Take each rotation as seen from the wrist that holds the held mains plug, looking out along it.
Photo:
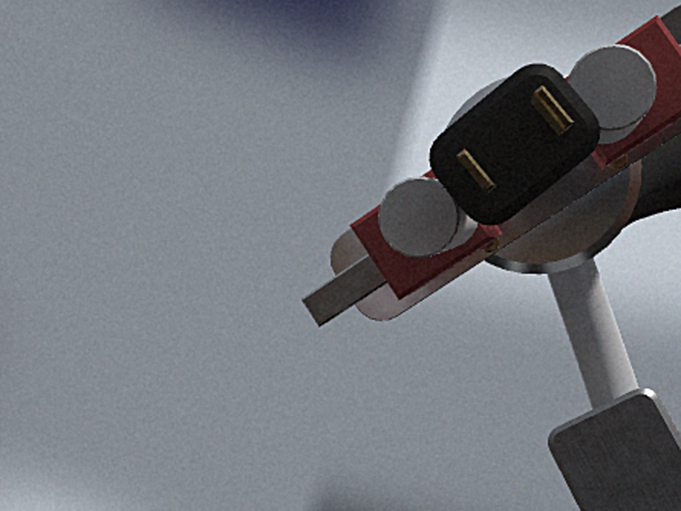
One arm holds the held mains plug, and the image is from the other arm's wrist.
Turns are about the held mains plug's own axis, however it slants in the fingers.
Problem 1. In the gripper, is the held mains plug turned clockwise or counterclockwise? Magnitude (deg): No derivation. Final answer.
5° clockwise
